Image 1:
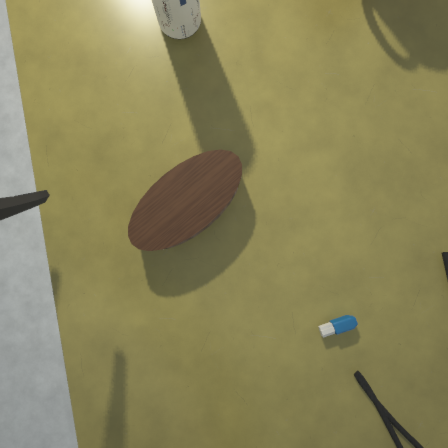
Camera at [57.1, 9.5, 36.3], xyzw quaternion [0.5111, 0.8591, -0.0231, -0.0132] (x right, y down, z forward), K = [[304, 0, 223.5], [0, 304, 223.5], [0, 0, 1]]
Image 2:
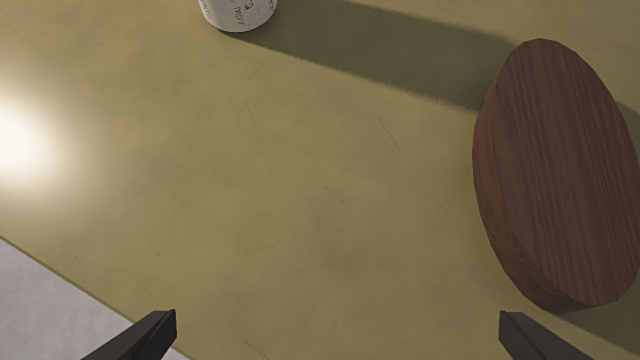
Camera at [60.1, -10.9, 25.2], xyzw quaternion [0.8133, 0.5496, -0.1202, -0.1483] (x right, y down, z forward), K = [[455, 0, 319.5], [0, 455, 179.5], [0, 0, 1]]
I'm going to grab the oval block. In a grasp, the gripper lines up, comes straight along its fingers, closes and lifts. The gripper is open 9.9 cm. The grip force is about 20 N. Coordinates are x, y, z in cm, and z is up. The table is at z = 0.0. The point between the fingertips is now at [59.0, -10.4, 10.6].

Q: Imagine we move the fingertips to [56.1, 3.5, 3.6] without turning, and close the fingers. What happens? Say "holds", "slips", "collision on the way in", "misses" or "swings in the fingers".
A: holds

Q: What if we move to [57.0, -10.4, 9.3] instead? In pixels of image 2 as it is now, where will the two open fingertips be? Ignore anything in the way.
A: [173, 270] and [456, 270]
